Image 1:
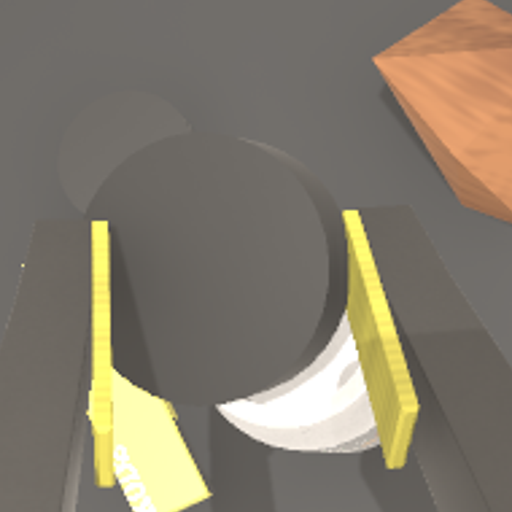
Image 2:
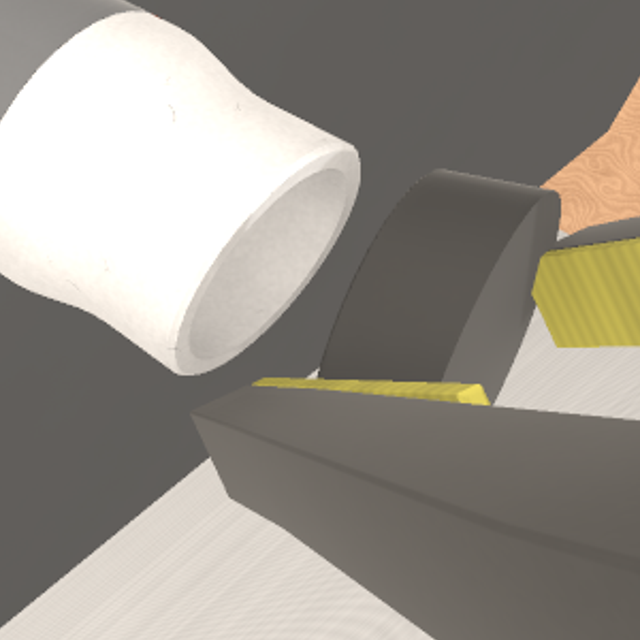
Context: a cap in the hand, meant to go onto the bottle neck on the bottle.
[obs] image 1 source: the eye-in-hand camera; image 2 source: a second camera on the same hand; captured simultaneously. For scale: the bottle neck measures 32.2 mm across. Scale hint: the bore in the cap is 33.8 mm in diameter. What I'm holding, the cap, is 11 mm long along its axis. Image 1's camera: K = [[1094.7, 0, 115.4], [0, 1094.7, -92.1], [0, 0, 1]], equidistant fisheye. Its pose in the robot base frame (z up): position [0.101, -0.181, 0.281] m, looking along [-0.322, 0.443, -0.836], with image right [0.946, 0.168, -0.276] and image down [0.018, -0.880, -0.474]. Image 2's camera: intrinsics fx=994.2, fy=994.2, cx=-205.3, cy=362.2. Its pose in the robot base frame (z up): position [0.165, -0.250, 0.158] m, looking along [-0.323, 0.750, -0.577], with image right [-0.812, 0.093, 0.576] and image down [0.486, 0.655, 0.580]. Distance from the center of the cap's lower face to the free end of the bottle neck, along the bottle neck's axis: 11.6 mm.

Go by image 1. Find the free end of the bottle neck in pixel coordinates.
x=285, y=322

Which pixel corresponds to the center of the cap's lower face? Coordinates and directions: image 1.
x=226, y=268

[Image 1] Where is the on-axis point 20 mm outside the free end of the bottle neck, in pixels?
x=265, y=303

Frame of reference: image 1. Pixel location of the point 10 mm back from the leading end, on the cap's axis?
x=198, y=269

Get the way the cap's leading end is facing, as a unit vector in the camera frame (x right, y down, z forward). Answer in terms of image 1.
[0.47, 0.28, 0.84]

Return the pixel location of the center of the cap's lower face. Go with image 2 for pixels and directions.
x=381, y=325

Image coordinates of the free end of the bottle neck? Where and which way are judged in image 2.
x=268, y=269

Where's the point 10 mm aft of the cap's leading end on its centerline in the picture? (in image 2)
x=476, y=353

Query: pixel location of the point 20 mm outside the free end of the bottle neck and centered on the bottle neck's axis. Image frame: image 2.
x=427, y=367

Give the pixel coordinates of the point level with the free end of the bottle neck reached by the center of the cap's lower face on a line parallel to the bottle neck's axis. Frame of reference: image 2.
x=296, y=273

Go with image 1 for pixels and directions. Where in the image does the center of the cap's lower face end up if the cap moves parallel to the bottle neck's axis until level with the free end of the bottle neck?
x=240, y=281

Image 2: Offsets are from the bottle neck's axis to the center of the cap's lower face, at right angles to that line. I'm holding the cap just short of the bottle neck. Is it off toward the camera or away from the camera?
It's off away from the camera.

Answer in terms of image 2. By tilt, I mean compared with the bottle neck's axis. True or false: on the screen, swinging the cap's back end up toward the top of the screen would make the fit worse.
True

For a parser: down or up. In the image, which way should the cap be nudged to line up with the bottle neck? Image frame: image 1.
down

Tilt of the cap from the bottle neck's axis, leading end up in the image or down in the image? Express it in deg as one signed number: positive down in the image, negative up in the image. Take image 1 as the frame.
-10

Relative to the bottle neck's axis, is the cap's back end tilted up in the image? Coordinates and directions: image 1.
No
